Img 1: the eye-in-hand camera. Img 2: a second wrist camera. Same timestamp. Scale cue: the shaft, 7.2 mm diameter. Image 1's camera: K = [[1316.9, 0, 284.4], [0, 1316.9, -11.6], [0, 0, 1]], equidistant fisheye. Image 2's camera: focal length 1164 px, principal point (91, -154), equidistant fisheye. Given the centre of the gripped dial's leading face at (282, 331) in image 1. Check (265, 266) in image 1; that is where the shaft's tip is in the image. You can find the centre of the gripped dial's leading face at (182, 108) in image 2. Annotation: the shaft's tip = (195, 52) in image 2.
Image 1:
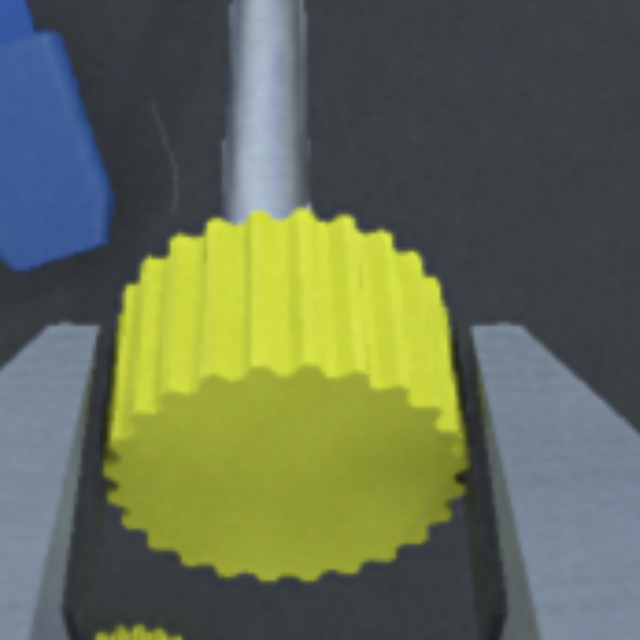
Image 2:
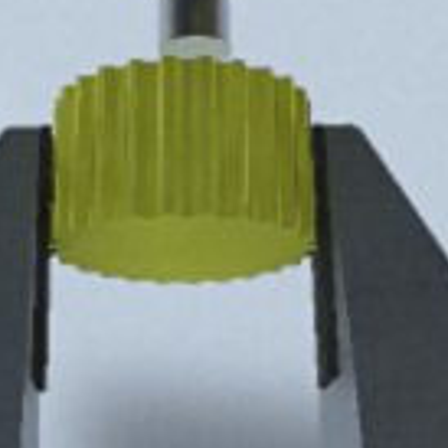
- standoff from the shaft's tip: 6 mm
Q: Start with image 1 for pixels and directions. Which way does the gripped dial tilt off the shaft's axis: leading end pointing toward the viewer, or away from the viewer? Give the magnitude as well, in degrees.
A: away, 1°
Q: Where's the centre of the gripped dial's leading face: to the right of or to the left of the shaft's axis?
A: right
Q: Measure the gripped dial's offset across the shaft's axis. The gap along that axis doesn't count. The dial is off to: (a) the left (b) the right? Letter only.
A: b
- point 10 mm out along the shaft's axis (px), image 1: (263, 363)
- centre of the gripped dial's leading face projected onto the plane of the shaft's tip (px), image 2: (181, 49)
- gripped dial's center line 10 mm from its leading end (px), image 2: (182, 208)
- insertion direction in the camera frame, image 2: [0.02, -0.81, 0.59]
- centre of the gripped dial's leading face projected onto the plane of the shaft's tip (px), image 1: (282, 272)
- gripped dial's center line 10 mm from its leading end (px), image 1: (285, 435)
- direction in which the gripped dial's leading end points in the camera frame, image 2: [0.04, -0.82, 0.58]
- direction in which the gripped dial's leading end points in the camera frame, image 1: [-0.02, -0.52, 0.85]
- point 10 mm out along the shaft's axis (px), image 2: (197, 148)
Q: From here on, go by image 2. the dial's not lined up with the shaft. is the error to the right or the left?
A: to the left
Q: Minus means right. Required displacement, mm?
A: -1 mm
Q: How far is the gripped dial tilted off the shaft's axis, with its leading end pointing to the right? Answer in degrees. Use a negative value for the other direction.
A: +1
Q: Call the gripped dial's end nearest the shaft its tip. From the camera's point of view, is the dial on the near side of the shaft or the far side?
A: The near side.
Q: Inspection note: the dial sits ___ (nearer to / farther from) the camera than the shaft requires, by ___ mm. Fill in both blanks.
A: Nearer to, 1 mm
